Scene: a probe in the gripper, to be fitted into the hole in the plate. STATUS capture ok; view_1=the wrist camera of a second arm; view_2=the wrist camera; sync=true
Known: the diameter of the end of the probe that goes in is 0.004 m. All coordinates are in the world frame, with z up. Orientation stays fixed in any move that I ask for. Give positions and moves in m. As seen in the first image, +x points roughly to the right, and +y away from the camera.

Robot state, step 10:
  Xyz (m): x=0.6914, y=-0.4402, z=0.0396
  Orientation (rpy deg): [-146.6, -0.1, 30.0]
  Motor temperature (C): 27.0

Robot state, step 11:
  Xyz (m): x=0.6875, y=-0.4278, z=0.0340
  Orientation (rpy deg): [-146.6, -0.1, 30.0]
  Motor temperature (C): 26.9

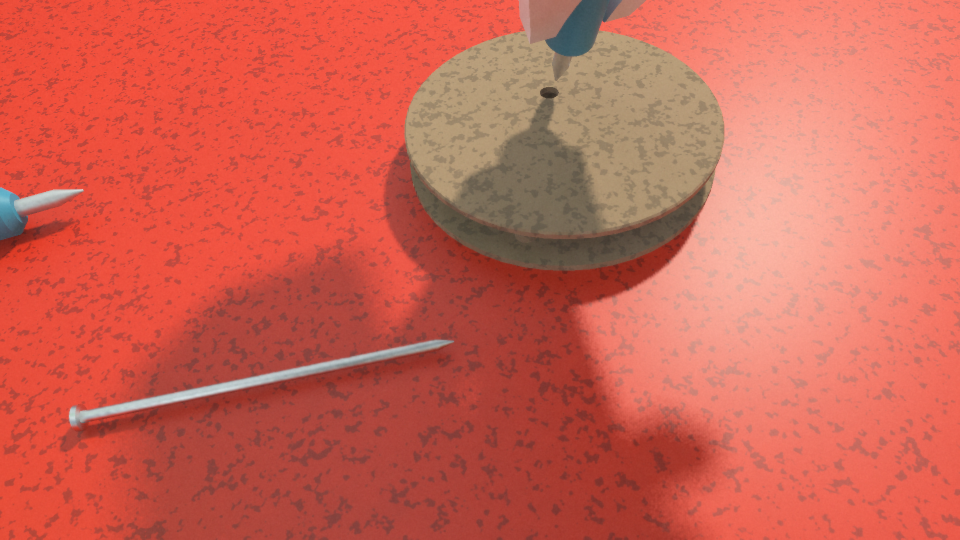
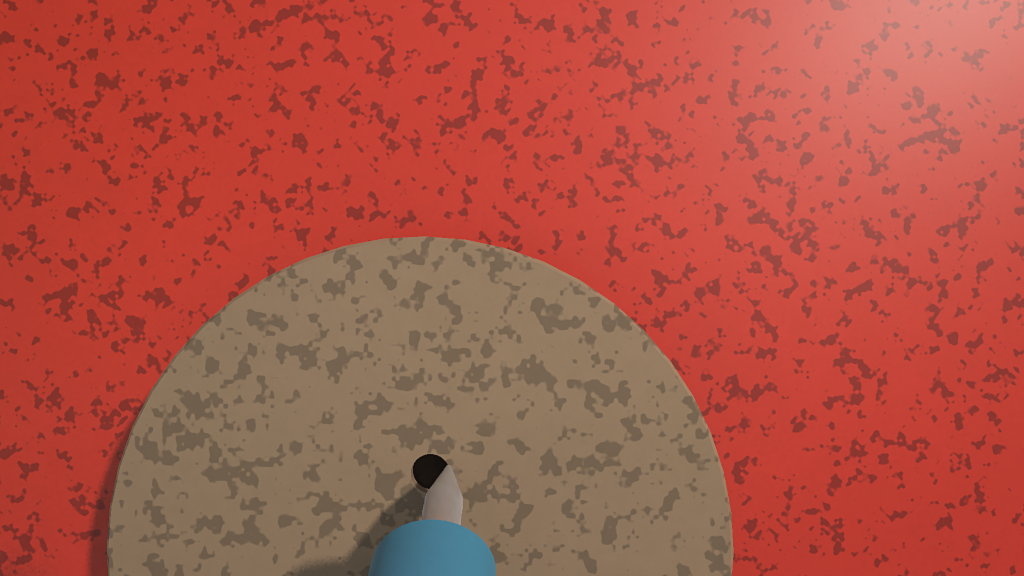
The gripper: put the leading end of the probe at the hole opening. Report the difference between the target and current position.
x=-0.0014, y=-0.0022, z=-0.0021
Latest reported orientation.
[-146.6, -0.1, 30.0]
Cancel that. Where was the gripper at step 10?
x=0.6914, y=-0.4402, z=0.0396
